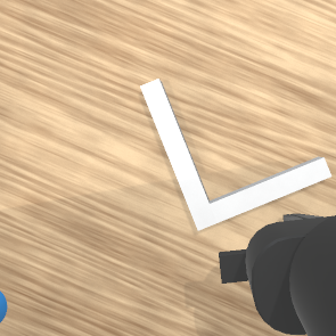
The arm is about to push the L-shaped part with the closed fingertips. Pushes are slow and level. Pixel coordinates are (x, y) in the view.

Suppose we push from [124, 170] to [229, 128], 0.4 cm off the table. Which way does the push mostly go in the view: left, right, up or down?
right

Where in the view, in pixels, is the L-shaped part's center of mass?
[219, 169]

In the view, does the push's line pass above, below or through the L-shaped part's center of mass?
Above it

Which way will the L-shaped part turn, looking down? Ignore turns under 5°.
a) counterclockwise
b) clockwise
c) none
b
